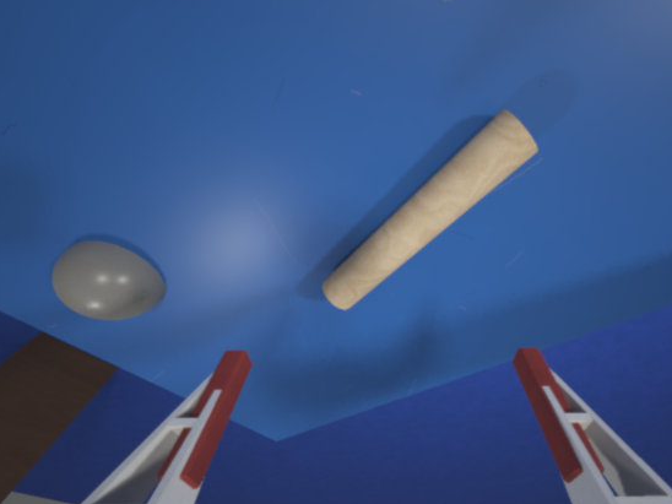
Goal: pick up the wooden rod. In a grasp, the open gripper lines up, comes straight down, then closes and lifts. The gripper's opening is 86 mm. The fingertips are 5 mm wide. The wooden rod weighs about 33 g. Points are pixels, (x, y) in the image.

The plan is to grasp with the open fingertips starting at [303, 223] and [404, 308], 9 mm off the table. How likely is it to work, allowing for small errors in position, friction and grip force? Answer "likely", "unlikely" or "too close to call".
likely
